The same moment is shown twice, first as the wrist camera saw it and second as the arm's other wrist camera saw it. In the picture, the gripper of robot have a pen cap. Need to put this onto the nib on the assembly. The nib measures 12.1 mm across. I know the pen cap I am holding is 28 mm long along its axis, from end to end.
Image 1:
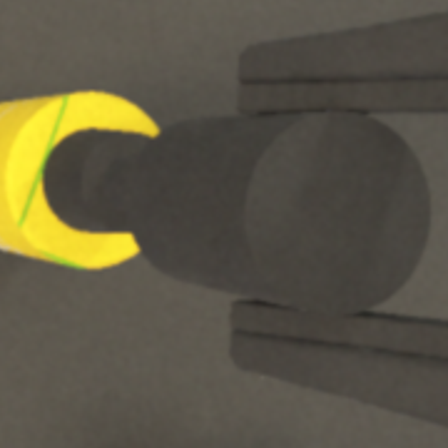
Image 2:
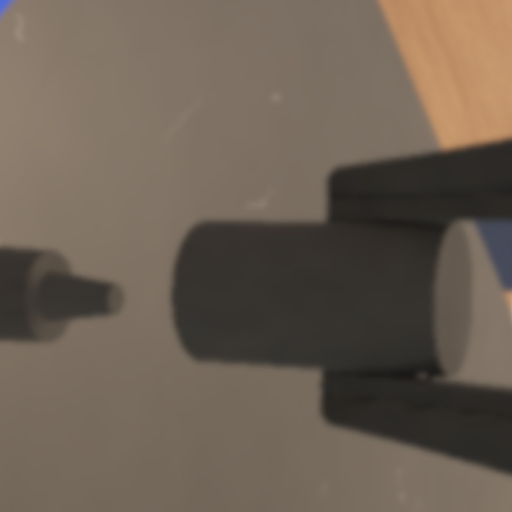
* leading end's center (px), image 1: [202, 200]
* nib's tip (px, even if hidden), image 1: [159, 184]
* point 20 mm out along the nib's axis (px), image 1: [238, 188]
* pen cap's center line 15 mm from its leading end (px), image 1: [269, 207]
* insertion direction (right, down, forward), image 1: [-0.29, -0.02, 0.96]
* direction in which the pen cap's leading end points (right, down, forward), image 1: [-0.29, -0.02, 0.96]
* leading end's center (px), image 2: [202, 291]
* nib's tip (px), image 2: [116, 299]
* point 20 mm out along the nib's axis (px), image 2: [278, 306]
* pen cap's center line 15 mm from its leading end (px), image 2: [331, 295]
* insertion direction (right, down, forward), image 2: [-0.90, -0.03, 0.44]
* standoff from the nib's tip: 11.0 mm
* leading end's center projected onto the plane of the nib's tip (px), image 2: [115, 287]
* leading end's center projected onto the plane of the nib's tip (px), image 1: [162, 197]

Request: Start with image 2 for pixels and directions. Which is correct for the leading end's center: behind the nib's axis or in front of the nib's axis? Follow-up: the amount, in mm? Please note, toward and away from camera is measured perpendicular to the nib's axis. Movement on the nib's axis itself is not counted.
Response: 0.4 mm in front

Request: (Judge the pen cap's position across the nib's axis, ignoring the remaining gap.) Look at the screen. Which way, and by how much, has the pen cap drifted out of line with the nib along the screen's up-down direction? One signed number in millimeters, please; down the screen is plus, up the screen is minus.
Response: -1.3 mm

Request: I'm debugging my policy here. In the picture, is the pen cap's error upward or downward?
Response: Upward

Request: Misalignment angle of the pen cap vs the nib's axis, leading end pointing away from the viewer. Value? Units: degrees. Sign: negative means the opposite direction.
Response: 0
